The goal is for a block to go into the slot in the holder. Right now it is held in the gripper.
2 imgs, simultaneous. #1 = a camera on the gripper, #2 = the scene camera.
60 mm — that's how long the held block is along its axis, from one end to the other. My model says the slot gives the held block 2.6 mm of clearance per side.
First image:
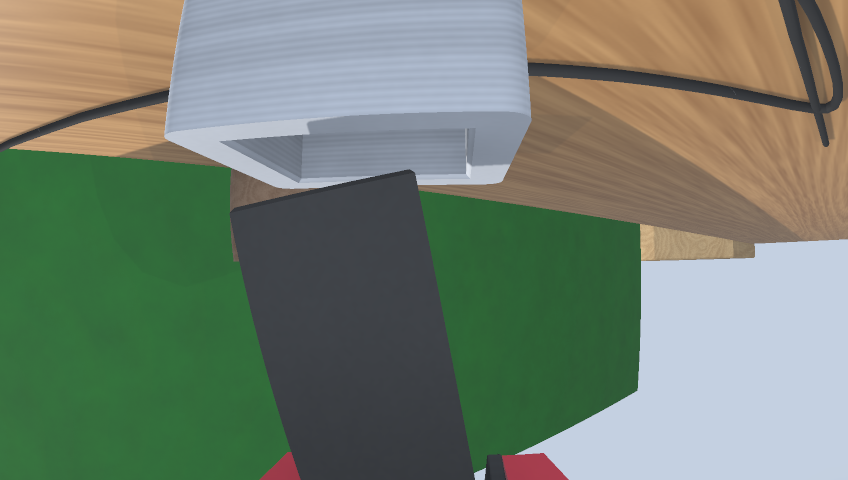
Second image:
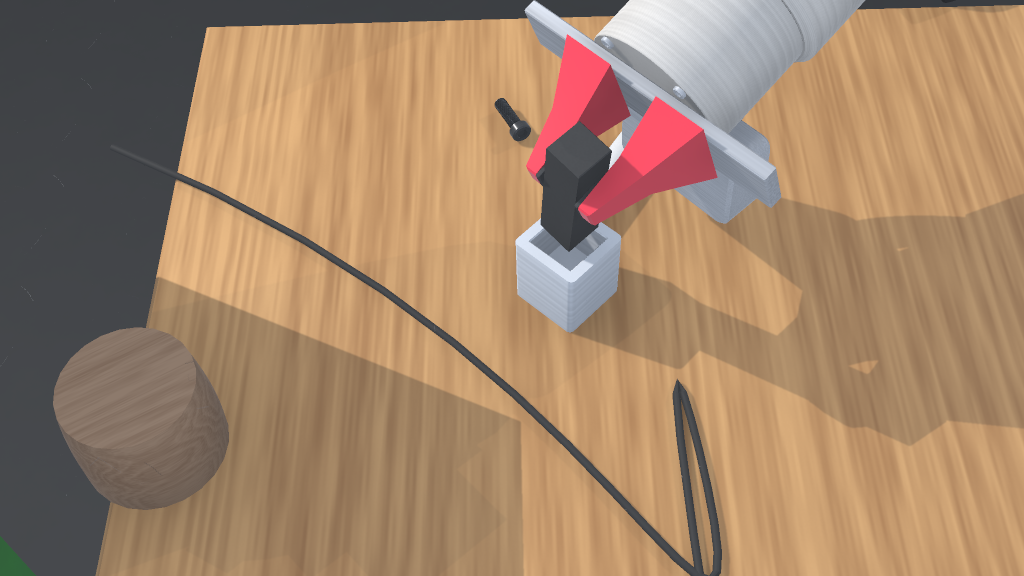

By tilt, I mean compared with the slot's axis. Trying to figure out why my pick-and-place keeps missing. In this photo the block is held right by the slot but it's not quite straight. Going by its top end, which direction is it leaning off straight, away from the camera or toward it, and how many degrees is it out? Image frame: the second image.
Toward the camera, 13°

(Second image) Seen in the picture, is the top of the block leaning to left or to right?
right

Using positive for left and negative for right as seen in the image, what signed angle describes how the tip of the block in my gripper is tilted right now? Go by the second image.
3°

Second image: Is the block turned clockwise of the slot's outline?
Yes.

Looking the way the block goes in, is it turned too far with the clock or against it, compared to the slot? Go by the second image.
With it

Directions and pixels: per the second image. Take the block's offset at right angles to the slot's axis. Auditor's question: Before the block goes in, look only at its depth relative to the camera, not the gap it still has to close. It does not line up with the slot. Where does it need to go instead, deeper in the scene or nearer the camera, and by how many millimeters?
Nearer the camera, 3.8 mm
